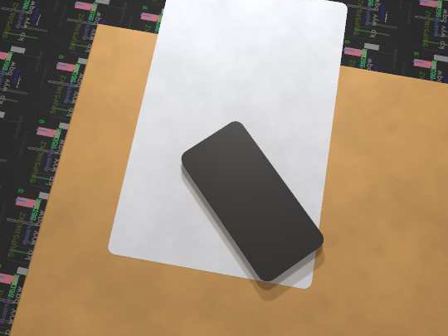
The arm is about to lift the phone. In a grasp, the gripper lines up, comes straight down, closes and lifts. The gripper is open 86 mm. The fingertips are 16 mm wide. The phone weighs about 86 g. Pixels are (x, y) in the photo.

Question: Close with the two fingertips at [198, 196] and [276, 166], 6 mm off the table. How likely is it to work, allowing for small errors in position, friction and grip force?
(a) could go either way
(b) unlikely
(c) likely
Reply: a
